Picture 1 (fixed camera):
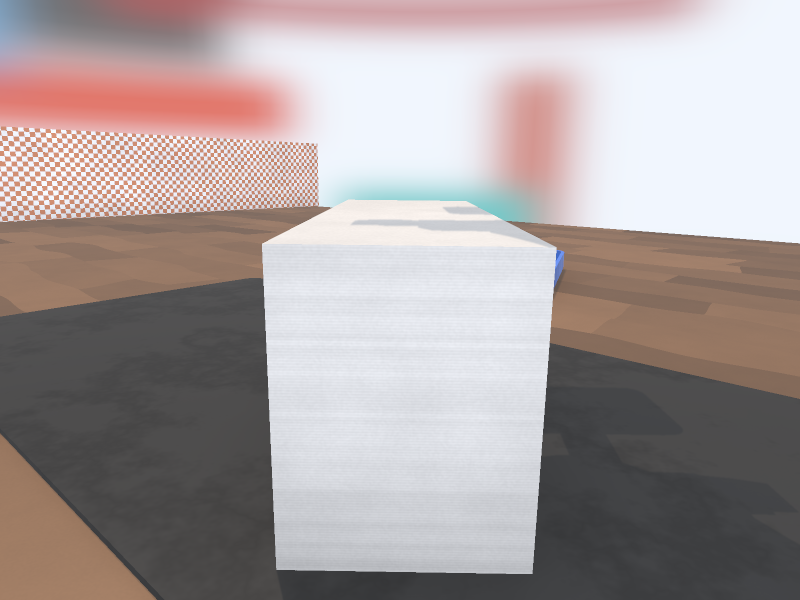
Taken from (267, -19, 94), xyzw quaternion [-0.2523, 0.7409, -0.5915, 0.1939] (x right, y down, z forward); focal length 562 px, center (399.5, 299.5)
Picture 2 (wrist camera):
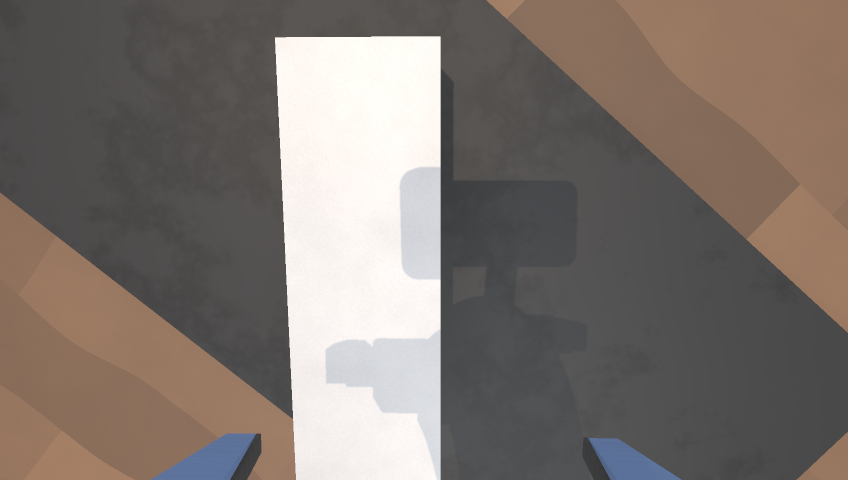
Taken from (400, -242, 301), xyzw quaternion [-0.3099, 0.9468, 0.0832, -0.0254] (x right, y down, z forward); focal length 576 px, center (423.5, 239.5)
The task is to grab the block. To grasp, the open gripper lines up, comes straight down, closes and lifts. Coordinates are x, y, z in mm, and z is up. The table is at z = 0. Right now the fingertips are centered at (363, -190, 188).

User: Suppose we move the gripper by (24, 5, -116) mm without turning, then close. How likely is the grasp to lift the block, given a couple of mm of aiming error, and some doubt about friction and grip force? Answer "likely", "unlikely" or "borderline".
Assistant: borderline

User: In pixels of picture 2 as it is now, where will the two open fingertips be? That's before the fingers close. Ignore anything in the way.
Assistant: (285, 270) and (452, 272)
